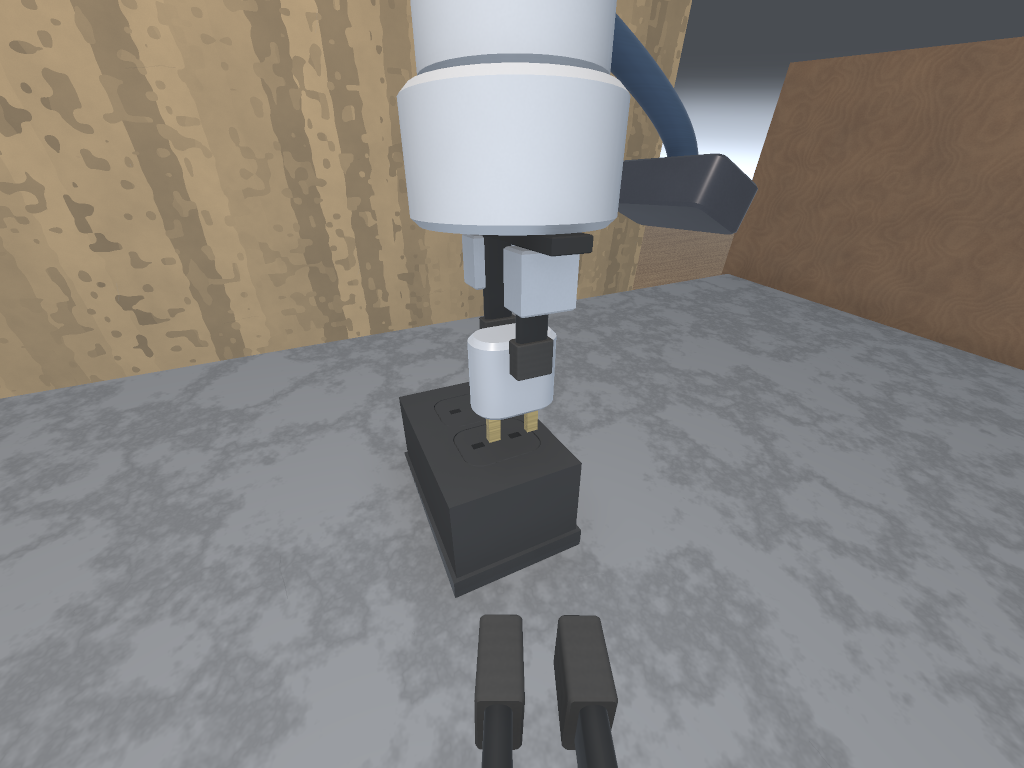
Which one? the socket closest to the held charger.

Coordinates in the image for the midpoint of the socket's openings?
(496, 440)
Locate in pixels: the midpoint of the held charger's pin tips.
(512, 434)
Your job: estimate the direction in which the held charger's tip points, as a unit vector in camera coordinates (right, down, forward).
[0.00, 0.89, 0.45]
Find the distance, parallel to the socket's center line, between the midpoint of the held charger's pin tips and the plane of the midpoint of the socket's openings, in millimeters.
6.1 mm
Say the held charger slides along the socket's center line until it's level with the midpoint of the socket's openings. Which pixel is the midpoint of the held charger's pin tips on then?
(512, 443)
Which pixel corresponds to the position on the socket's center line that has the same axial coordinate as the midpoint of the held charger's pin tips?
(496, 431)
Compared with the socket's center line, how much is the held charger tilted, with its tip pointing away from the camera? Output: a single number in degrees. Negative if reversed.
0
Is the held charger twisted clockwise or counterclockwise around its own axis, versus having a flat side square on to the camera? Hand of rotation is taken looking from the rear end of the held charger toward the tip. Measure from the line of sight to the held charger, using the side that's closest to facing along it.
counterclockwise
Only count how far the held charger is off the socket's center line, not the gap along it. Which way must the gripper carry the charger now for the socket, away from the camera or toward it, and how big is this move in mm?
Away from the camera, 3.7 mm.
